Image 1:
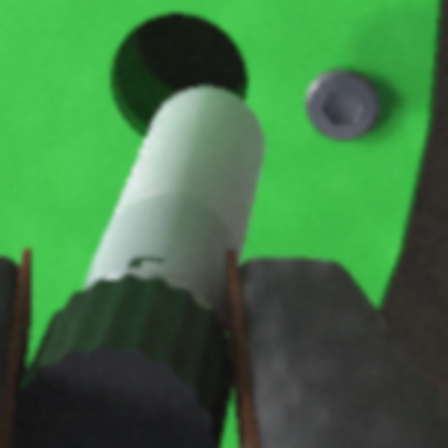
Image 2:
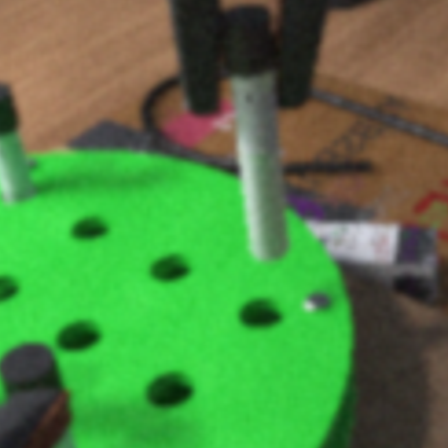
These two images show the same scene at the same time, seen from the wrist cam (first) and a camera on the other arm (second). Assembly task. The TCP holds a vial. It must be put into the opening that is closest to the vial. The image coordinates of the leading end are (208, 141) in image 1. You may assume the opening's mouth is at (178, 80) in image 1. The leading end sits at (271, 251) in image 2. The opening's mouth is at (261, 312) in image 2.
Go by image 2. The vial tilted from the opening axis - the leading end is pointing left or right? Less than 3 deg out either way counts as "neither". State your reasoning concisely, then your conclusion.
Leading end at (271, 251)
50 mm back along its center line: (250, 64)
If it were straight, that would be at (249, 64)
The difference has a component of 1.3 px right
At about 4.74 px/mm, that's 1.3 / 4.74 = 0.3 mm
Its rear end leans asin(0.3 / 50) = 0° that way
Answer: neither
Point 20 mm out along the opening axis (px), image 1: (152, 141)
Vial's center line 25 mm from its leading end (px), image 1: (177, 238)
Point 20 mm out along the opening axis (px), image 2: (253, 249)
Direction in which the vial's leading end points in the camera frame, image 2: [0.06, 0.81, 0.58]
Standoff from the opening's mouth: 18.5 mm
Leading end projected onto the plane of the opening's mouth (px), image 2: (278, 309)
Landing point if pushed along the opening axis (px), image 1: (227, 84)
